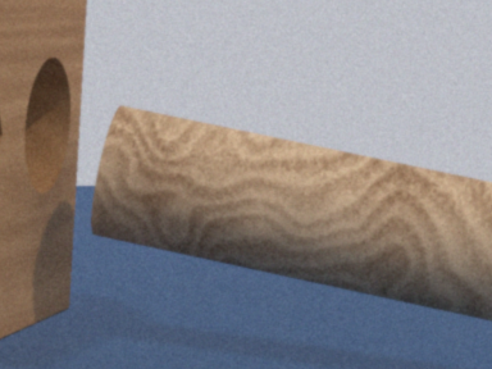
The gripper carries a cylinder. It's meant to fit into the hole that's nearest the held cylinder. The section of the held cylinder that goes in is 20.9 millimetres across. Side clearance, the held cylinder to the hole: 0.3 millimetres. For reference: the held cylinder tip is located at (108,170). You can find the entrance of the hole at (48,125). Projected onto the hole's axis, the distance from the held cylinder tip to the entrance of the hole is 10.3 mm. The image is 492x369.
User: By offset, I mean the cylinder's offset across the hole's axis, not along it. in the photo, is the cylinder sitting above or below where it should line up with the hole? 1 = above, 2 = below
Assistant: 2
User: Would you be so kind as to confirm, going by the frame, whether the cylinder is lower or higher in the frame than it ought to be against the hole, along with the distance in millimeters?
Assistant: Lower, 6.2 mm
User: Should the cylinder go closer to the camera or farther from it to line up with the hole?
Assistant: Closer
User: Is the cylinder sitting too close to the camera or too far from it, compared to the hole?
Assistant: Too far
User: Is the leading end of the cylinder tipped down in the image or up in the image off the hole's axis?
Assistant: up
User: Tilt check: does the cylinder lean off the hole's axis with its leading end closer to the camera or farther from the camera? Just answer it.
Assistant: closer
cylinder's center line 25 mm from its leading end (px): (263,203)
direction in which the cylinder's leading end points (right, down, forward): [-0.96, -0.21, 0.16]
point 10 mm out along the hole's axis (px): (108,130)
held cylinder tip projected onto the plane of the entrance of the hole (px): (46,164)
